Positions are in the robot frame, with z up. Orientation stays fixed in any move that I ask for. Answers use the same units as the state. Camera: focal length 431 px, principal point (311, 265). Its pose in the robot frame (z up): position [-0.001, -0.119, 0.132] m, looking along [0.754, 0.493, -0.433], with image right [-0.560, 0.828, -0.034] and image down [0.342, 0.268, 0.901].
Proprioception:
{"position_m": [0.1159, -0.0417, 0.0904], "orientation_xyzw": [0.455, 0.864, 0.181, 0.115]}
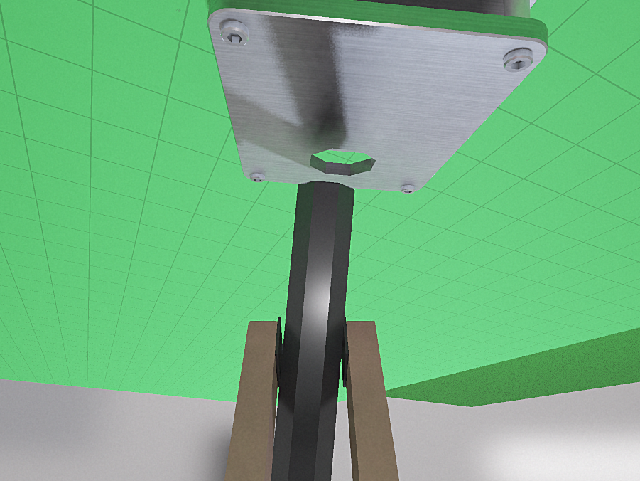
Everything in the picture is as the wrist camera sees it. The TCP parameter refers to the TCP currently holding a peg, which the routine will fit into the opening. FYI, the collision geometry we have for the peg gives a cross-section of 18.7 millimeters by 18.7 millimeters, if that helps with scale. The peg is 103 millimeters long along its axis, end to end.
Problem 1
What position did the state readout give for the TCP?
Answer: [0.1159, -0.0417, 0.0904]
